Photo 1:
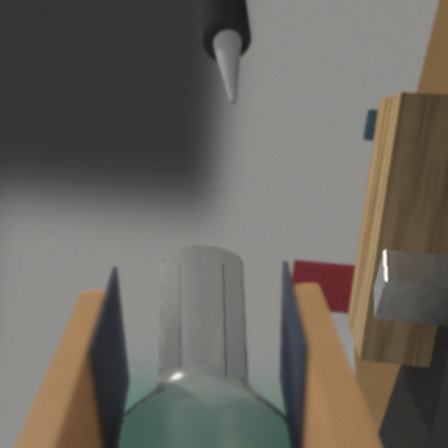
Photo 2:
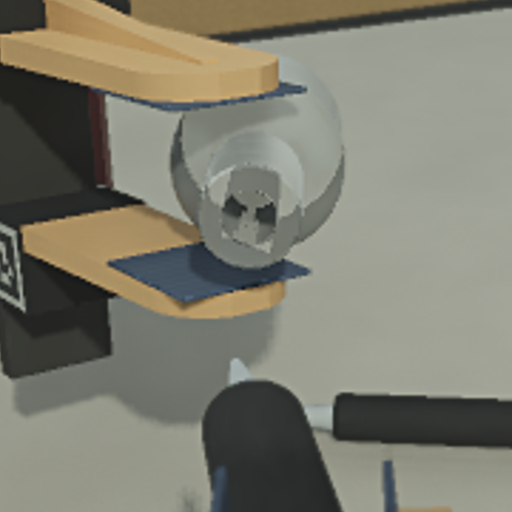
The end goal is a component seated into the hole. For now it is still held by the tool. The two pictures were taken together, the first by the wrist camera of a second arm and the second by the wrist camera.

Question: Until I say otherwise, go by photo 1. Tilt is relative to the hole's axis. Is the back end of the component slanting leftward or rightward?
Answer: It slants leftward.
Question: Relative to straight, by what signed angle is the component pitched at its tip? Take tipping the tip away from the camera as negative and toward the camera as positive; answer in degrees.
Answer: +8°
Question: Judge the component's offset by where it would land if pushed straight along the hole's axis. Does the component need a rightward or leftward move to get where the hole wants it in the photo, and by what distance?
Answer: Leftward, 6.8 mm
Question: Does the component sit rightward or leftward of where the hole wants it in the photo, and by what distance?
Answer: Rightward, 6.8 mm
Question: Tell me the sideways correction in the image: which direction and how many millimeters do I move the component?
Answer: Left, 6.8 mm
